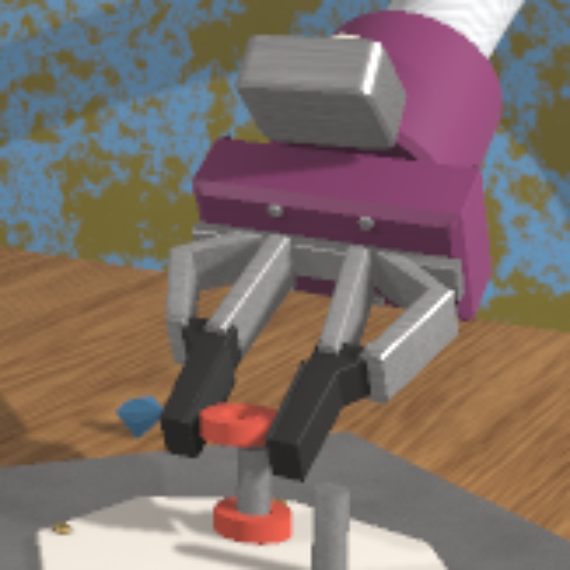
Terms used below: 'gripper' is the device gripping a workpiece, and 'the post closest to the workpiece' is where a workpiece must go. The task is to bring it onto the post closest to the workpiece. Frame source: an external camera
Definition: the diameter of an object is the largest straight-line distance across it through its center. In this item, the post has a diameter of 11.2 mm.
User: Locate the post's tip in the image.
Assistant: (254, 446)
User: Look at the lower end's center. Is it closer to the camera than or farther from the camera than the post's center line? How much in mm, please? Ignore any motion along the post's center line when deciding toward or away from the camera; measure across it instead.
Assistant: Can't tell exactly from this view: somewhere between 18.0 mm closer and 1.0 mm closer. A closer look or another angle would help.
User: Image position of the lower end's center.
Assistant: (240, 435)
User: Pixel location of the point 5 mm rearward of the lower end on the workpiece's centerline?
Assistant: (239, 420)
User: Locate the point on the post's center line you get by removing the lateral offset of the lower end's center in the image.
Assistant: (255, 427)
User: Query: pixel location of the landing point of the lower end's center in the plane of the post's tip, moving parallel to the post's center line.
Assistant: (239, 455)
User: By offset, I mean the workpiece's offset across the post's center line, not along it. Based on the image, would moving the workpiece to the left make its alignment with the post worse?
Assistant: Yes
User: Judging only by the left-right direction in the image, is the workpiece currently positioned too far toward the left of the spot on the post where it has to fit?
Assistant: Yes
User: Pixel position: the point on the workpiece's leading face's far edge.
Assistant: (240, 424)
